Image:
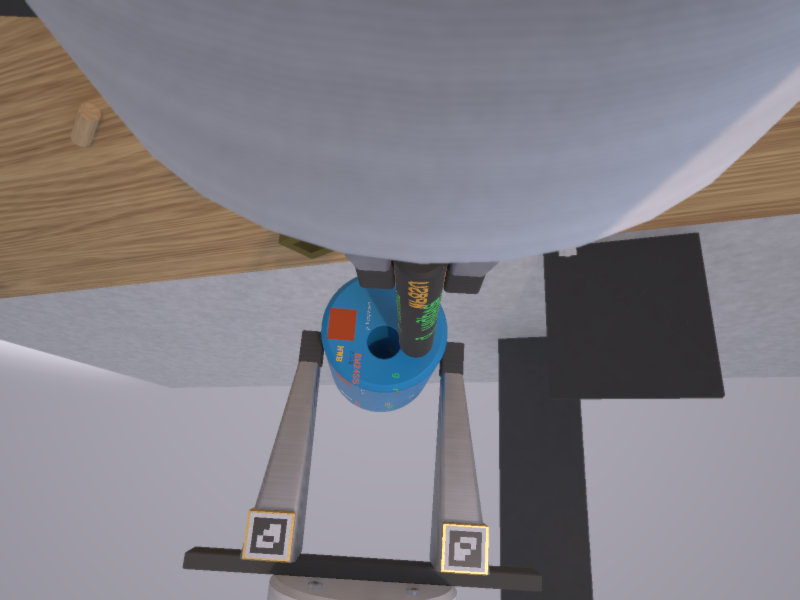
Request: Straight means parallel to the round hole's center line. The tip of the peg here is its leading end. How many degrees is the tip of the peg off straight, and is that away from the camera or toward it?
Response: 1.6°, away from the camera
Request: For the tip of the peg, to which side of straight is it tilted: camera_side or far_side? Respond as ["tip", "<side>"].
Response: ["tip", "far_side"]
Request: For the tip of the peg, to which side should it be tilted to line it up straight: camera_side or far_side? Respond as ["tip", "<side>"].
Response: ["tip", "camera_side"]
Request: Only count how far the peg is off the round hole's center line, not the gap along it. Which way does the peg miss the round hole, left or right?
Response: right
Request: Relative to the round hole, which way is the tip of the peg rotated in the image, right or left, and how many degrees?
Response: Right, 4.1 degrees
